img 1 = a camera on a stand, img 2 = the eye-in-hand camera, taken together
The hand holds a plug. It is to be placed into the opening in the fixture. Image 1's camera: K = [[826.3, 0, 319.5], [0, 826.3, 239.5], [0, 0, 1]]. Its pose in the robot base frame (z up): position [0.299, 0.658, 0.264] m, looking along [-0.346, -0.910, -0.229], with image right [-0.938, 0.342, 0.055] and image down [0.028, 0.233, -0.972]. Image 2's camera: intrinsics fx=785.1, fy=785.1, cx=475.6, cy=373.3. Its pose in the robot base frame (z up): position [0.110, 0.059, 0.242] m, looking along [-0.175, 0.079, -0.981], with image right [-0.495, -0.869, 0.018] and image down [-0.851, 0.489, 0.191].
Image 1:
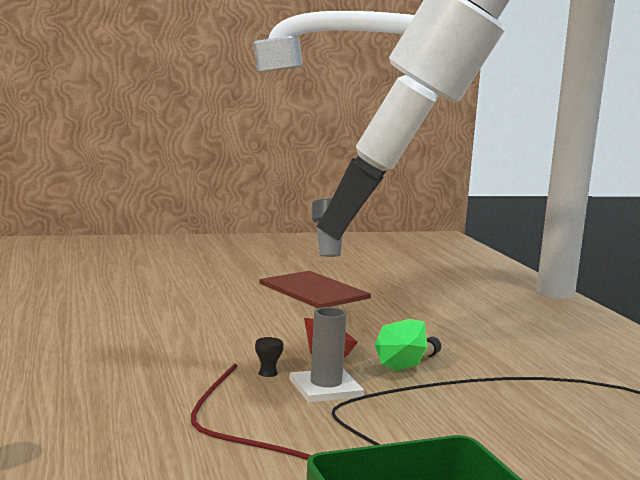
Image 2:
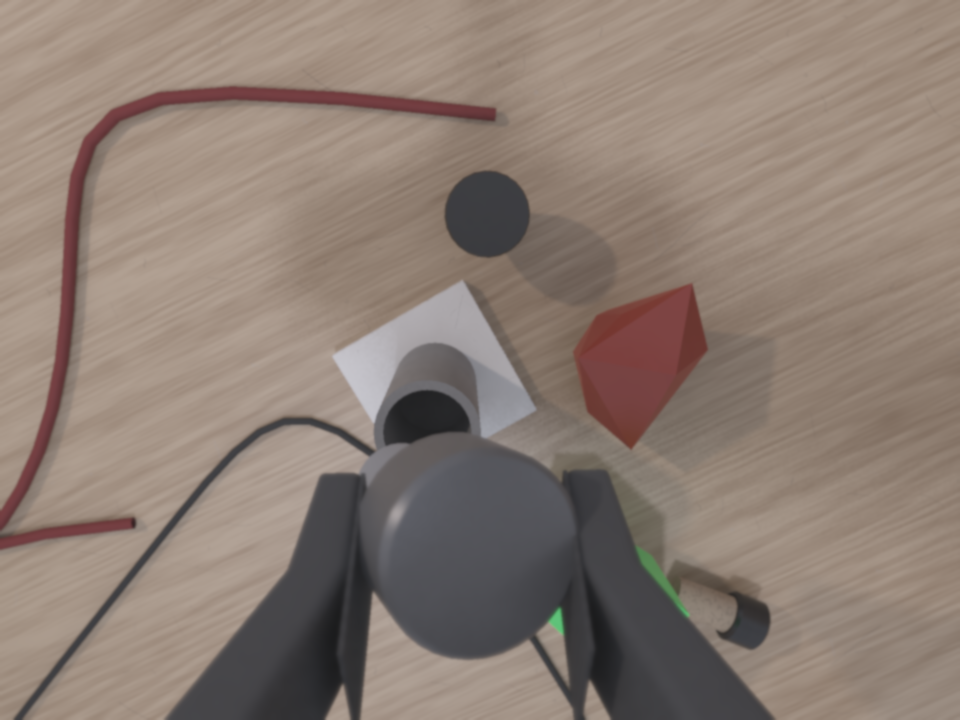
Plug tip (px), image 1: (330, 255)
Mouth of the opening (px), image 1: (330, 312)
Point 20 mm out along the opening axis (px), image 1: (331, 287)
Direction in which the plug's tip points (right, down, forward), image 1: [0.00, 0.99, -0.13]
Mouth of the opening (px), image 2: (427, 432)
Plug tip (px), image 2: (399, 488)
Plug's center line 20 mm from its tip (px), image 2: (434, 515)
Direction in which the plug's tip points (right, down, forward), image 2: [-0.36, -0.07, 0.93]
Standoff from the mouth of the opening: 46 mm
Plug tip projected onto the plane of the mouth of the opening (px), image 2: (414, 422)
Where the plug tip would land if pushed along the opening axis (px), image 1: (326, 312)
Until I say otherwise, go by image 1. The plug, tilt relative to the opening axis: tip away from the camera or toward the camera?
Toward
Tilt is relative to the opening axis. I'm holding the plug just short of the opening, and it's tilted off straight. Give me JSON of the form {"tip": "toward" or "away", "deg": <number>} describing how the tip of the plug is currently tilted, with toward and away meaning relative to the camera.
{"tip": "toward", "deg": 21}
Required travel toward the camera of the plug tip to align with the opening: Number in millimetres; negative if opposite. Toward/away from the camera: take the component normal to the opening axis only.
-3
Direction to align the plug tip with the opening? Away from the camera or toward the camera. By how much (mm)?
Away, 3 mm
